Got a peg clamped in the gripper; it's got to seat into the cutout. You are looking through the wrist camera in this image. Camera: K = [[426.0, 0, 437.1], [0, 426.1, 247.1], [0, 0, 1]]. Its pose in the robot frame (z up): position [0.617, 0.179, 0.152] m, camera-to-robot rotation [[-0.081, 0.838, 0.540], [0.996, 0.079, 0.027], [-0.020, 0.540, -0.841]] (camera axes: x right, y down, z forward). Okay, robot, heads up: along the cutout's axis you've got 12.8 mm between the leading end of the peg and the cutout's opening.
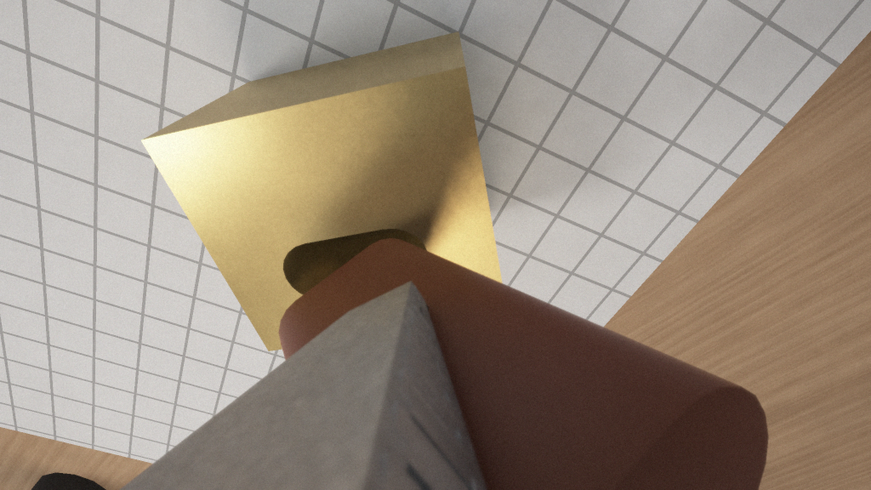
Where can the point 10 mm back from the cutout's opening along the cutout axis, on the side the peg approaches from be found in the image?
(348, 290)

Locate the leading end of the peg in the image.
(355, 300)

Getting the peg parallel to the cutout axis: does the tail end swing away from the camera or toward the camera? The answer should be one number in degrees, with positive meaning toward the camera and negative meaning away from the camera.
-29

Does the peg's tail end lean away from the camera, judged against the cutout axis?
No

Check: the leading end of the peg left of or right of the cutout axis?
Right

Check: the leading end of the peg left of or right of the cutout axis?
Right

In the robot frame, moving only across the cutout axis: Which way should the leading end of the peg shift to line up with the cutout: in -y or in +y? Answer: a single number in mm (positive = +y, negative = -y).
-2

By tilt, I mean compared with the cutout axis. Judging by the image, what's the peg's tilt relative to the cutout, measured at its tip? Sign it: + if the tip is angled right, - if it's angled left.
-18°

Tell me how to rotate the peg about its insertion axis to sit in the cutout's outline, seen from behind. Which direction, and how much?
Clockwise, 16 degrees

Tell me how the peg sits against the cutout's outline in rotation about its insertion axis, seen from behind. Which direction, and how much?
Counterclockwise, 16 degrees

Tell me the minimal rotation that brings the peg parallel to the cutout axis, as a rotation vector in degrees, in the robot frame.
[25, 23, 0]

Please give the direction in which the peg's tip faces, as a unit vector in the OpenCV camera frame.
[-0.43, -0.17, 0.89]

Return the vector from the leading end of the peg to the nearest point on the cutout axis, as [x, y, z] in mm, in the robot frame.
[-0.6, -2.2, 0.0]

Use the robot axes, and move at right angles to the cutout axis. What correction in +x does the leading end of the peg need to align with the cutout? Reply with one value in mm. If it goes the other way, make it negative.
-1

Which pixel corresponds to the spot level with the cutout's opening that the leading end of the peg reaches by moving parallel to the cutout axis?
(364, 269)

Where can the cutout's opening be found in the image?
(355, 266)

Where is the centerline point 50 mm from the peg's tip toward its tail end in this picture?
(451, 405)
